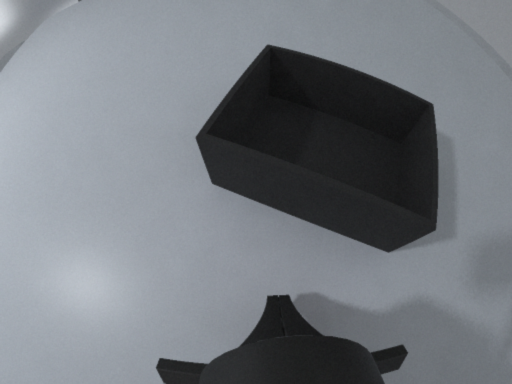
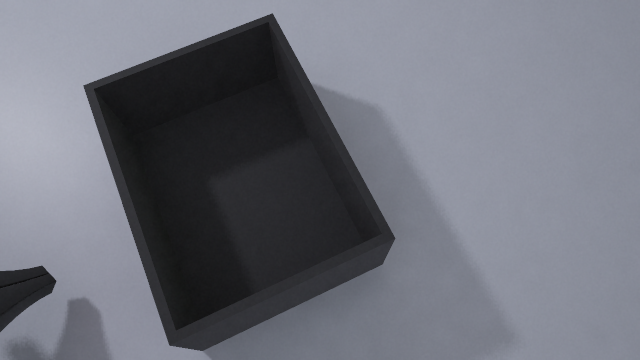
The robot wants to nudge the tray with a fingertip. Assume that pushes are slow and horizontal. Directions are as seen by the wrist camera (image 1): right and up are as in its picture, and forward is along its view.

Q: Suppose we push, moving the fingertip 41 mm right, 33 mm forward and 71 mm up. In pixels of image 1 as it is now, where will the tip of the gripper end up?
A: (337, 168)

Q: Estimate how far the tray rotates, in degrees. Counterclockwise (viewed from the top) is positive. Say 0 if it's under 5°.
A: 15
